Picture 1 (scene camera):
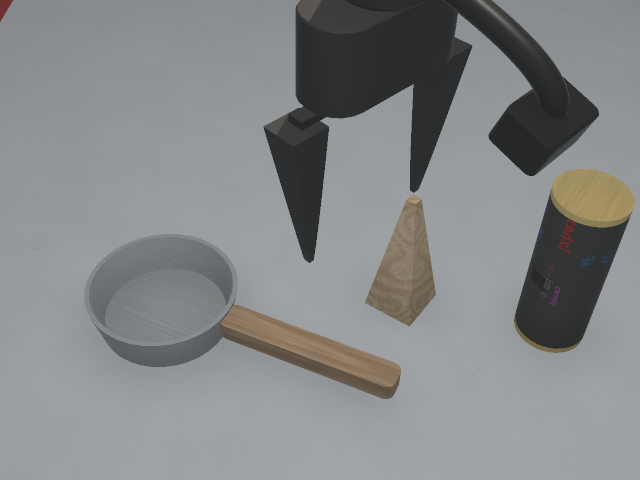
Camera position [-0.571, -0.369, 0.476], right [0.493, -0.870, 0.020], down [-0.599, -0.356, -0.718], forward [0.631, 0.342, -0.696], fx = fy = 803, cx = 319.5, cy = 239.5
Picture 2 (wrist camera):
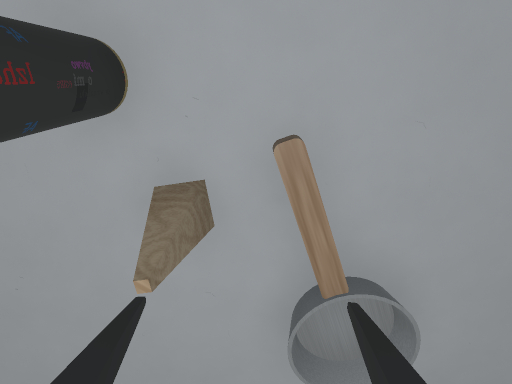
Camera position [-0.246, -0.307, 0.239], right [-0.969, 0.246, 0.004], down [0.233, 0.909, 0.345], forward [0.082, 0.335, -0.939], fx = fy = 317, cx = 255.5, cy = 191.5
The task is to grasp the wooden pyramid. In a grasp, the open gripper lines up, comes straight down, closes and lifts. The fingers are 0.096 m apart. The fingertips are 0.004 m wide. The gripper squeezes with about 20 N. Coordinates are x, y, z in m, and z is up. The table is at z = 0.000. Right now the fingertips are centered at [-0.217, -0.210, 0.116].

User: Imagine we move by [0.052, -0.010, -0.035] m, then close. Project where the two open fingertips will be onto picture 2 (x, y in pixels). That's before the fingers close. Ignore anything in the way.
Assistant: [73, 264] and [239, 269]

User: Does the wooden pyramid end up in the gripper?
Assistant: Yes.

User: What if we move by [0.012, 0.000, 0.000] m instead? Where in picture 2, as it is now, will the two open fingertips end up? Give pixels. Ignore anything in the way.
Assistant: [122, 304] and [322, 309]

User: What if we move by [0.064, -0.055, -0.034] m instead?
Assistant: [15, 199] and [195, 205]

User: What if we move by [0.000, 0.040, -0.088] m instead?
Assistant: [201, 265] and [324, 269]

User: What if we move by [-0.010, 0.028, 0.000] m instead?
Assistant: [185, 338] and [376, 343]

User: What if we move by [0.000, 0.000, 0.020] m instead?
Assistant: [130, 330] and [360, 336]

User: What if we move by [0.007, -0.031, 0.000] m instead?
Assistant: [106, 247] and [322, 253]

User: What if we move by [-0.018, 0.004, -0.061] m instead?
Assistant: [204, 236] and [350, 241]
